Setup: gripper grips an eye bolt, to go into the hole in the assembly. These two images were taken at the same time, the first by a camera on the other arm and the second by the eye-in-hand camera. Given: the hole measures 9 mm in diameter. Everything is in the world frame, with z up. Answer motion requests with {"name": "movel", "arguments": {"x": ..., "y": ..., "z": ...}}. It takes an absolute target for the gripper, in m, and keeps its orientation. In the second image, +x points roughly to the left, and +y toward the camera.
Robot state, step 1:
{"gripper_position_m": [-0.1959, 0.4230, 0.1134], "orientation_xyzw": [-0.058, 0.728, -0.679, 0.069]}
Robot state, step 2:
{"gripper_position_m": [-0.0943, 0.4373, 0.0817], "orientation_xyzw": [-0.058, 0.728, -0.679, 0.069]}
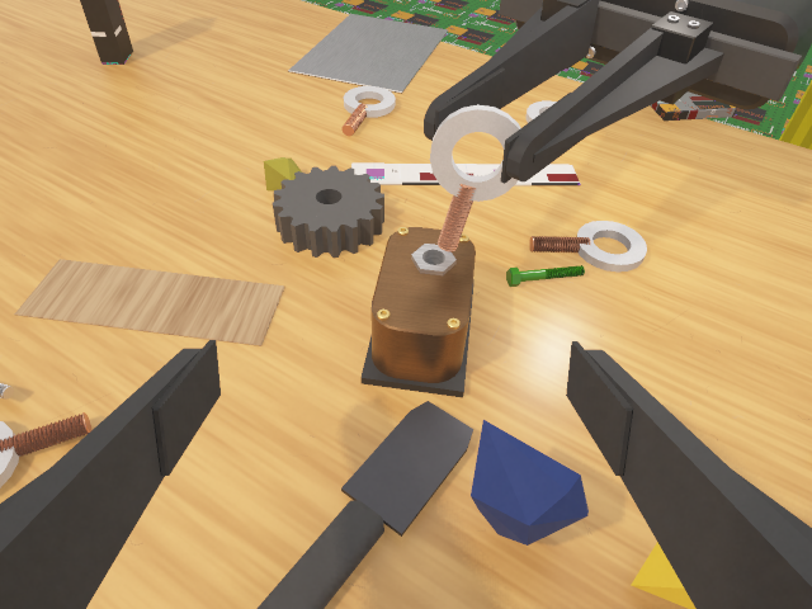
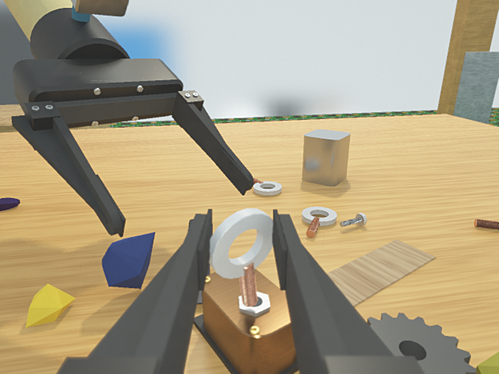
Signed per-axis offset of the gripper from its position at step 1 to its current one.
[0.1016, 0.0143, -0.0317]

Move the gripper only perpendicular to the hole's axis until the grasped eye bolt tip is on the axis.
{"name": "movel", "arguments": {"x": -0.0958, "y": 0.4324, "z": 0.0817}}
